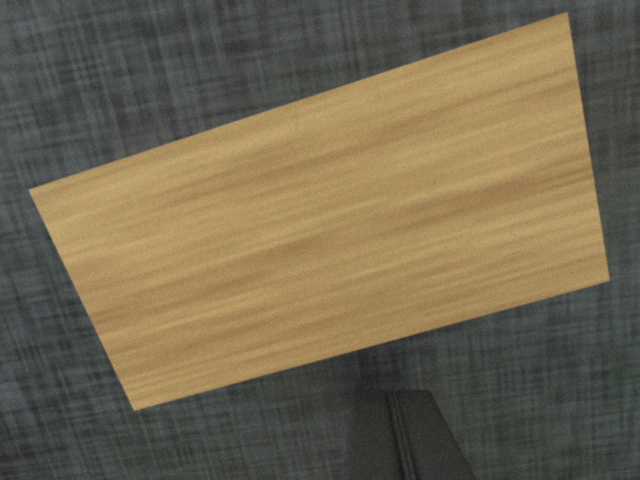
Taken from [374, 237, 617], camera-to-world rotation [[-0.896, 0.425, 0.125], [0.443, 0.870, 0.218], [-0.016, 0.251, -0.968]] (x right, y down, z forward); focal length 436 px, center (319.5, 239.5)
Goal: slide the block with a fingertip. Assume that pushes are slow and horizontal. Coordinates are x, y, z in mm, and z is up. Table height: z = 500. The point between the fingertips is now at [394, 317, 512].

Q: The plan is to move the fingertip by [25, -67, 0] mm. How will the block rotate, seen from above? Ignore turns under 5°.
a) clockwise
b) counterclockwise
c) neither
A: a

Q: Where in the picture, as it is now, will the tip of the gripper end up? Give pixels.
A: [191, 254]
